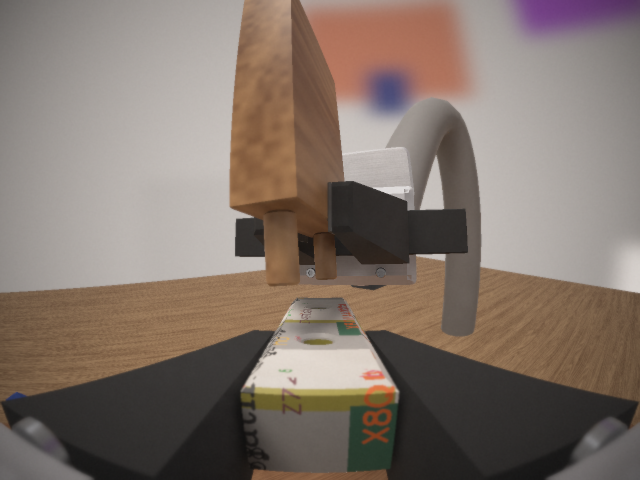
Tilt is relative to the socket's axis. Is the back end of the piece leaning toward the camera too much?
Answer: No

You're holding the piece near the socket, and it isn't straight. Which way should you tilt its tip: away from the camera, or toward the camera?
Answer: away

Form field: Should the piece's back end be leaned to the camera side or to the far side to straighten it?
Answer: The back end should be leaned 4° to the camera side.

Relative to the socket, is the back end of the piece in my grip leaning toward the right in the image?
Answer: No

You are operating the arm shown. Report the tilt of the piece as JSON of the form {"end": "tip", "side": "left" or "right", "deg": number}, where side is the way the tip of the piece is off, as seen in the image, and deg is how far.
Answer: {"end": "tip", "side": "right", "deg": 4}

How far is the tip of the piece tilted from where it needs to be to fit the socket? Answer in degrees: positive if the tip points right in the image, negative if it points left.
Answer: +4°

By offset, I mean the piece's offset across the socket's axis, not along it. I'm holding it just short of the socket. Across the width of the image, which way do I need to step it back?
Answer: To the right.

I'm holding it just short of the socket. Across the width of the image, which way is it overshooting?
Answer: To the left.

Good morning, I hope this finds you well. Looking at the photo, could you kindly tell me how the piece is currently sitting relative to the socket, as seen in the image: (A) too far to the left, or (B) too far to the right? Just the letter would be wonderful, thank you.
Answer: A
